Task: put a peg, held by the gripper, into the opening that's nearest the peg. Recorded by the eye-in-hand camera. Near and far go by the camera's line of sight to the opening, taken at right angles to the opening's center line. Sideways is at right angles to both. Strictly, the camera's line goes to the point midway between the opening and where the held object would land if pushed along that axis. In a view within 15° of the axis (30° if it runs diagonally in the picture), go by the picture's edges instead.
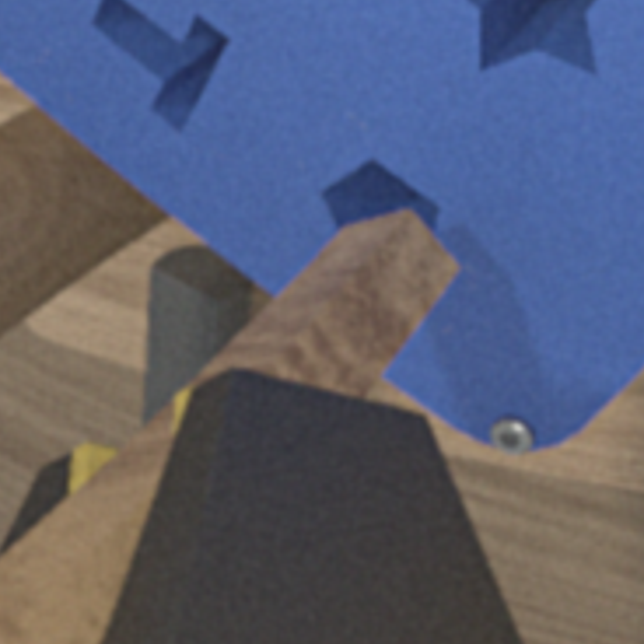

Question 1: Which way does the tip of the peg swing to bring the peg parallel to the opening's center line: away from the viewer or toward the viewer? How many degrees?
toward, 8°

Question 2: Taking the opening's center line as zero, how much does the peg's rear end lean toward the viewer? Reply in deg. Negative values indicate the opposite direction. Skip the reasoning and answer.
8

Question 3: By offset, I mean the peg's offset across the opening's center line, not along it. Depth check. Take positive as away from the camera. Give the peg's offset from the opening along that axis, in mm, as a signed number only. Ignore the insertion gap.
-6.0

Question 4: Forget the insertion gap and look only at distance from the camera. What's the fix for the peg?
Move it away from the camera.

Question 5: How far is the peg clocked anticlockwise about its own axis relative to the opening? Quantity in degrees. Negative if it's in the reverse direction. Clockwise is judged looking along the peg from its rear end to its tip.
-16

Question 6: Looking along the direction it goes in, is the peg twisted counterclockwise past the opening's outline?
No.

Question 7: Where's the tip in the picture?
(397, 264)

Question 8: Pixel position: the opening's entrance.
(380, 219)

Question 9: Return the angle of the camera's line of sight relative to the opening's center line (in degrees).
42°

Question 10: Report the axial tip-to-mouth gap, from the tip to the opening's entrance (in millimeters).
10.2 mm

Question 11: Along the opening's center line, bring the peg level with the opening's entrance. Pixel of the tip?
(439, 212)

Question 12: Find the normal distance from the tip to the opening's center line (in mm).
7.5 mm
